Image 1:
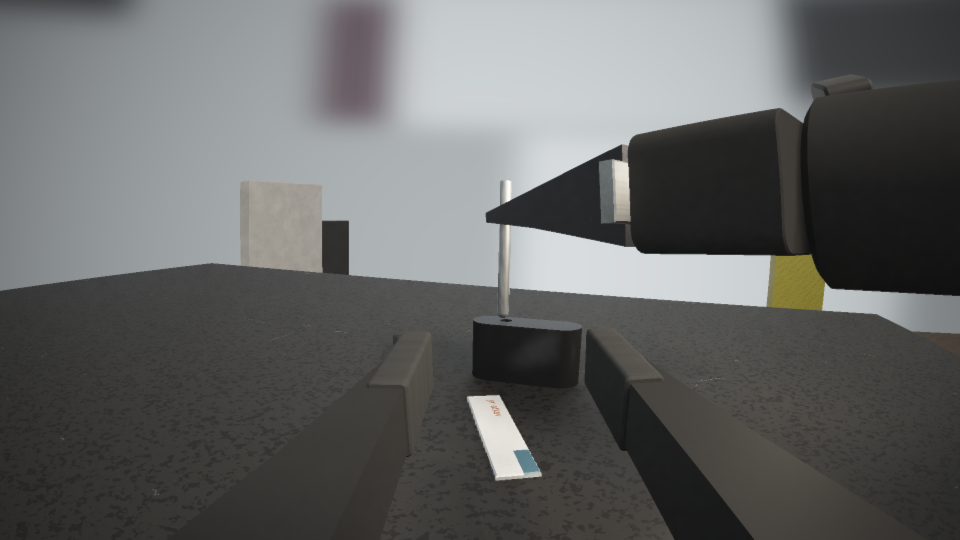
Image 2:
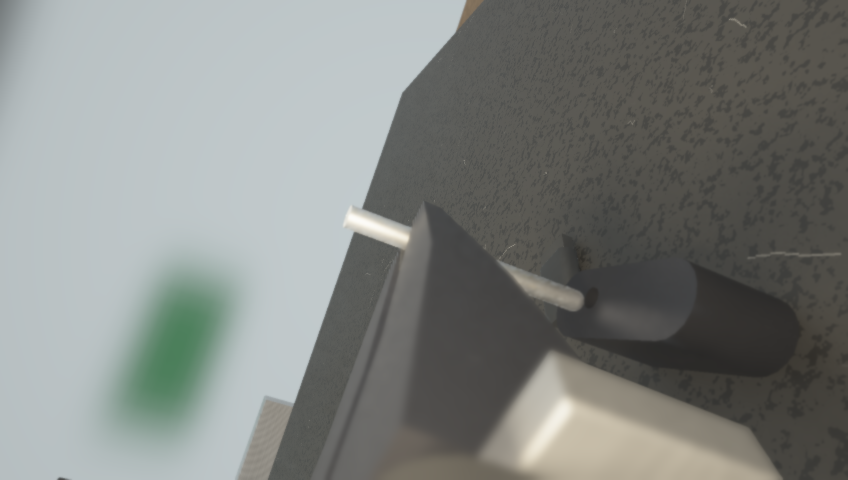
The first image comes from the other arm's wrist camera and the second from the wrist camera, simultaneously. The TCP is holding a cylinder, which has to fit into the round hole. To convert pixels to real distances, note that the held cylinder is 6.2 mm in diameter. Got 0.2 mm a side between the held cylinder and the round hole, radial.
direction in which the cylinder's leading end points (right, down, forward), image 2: [0.90, 0.34, 0.26]
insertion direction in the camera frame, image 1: [-0.02, 0.99, 0.12]
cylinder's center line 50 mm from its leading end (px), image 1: [505, 225]
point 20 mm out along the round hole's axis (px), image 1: [507, 284]
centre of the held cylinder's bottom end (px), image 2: [581, 303]
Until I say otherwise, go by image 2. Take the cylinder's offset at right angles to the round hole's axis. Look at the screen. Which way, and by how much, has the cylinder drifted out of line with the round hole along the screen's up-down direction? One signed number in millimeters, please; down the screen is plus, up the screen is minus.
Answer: +2.6 mm
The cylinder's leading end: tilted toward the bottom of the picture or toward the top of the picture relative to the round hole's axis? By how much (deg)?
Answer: 0°
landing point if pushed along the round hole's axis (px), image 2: [587, 305]
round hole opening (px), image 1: [506, 320]
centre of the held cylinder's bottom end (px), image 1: [502, 317]
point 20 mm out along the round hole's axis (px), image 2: [532, 275]
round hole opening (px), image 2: [591, 297]
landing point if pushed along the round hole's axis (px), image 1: [502, 321]
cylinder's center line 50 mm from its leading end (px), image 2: [428, 246]
